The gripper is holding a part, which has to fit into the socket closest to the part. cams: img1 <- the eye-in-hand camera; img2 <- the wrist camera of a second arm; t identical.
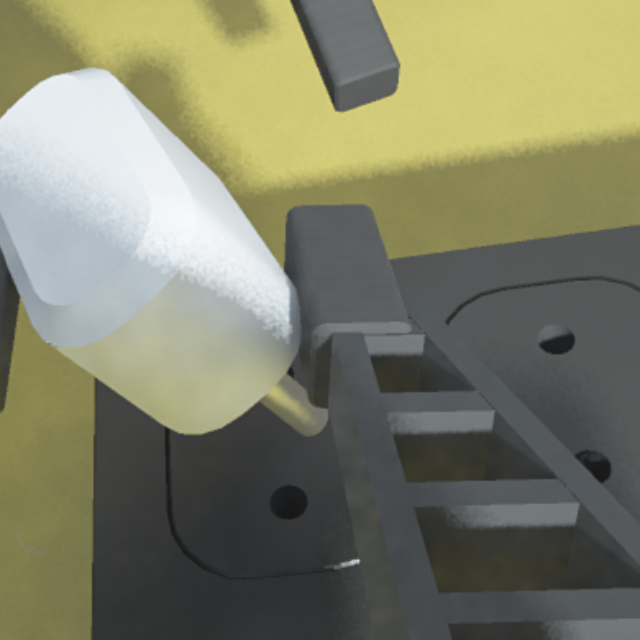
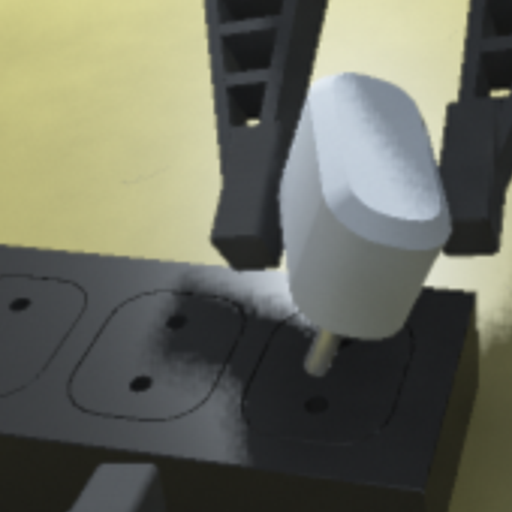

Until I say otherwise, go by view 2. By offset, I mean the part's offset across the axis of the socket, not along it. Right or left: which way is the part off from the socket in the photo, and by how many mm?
Left, 2 mm
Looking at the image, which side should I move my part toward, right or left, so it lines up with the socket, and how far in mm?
Right, 2 mm
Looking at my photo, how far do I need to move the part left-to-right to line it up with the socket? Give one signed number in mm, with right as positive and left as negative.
+2 mm
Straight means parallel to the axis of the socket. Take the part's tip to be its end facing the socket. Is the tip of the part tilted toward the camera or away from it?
away
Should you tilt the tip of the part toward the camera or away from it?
toward
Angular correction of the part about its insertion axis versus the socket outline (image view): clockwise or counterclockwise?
clockwise
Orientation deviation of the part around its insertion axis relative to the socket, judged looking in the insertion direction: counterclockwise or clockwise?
counterclockwise
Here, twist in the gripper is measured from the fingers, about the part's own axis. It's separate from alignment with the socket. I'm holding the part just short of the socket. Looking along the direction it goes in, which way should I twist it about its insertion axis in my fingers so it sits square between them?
Clockwise
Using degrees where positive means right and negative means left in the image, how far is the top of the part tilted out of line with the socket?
23°
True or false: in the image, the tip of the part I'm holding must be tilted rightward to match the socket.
True
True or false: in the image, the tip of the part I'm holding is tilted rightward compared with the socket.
False
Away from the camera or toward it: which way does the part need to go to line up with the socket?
away
